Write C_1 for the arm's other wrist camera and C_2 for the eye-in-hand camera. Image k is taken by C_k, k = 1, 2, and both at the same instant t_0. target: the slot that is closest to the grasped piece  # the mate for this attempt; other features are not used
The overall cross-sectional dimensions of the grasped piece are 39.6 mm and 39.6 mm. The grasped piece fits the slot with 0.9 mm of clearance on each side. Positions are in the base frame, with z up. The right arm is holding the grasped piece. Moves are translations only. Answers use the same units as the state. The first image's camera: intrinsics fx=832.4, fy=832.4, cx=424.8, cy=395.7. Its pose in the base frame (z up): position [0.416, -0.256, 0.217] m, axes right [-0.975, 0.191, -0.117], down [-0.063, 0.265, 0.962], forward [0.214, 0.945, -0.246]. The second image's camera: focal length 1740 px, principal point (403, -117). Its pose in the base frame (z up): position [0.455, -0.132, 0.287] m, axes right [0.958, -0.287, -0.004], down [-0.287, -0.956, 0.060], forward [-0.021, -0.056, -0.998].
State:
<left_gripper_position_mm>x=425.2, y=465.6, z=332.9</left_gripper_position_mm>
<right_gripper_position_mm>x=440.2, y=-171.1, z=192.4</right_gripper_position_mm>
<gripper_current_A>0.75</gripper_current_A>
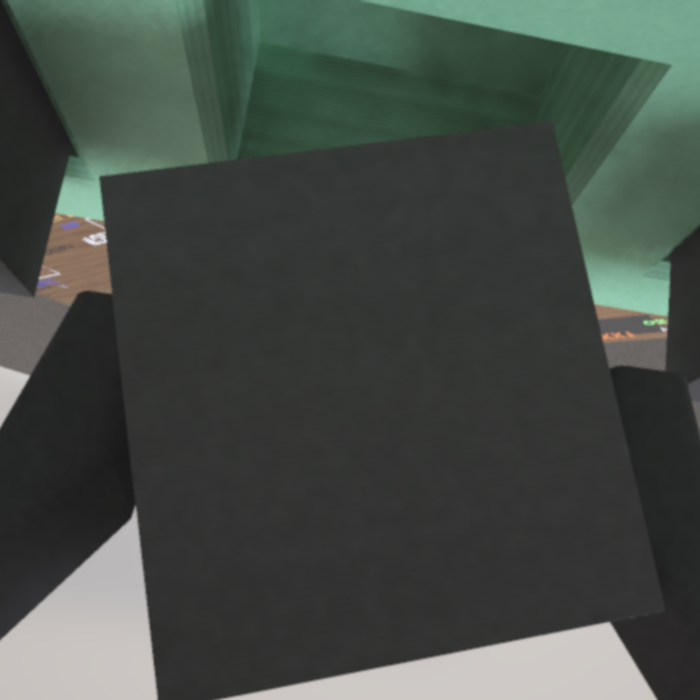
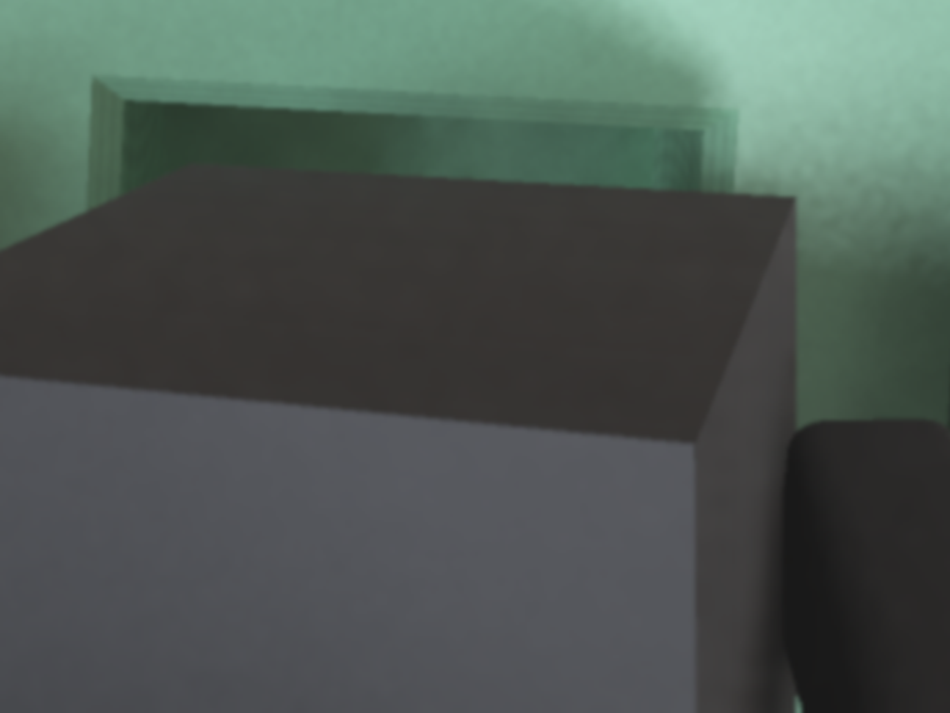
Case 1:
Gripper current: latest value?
0.75 A
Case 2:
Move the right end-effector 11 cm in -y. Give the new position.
x=440.2, y=-281.1, z=192.4
